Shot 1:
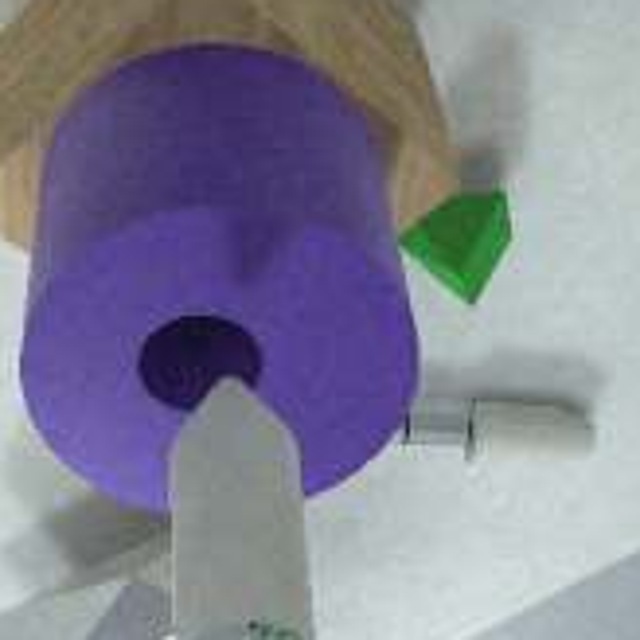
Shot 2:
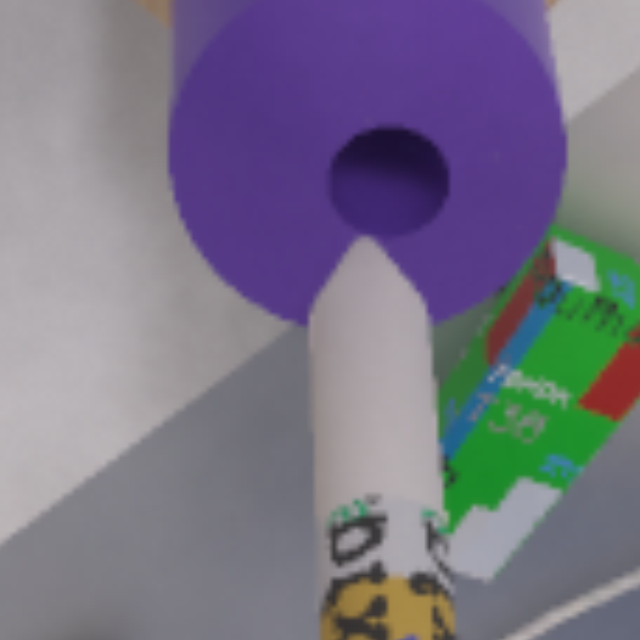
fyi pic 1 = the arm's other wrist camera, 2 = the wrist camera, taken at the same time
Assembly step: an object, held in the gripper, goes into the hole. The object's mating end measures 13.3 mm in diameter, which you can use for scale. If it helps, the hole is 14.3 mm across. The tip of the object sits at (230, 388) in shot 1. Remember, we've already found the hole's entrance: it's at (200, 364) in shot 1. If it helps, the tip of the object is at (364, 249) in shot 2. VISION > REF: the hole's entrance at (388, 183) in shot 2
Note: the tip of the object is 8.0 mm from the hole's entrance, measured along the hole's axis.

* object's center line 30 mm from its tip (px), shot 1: (240, 572)
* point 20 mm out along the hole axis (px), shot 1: (204, 474)
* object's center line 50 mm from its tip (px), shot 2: (385, 593)
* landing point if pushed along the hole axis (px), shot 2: (361, 202)
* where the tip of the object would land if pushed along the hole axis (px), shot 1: (227, 347)
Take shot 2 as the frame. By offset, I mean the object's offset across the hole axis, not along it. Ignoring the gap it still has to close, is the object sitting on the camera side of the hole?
No
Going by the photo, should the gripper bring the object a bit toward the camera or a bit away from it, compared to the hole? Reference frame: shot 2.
A bit toward the camera, 2 mm.
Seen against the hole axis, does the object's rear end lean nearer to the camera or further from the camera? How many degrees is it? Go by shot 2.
0 degrees
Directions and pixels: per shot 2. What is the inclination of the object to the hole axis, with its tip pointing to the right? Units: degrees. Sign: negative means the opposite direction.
0
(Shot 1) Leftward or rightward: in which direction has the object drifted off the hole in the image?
Rightward
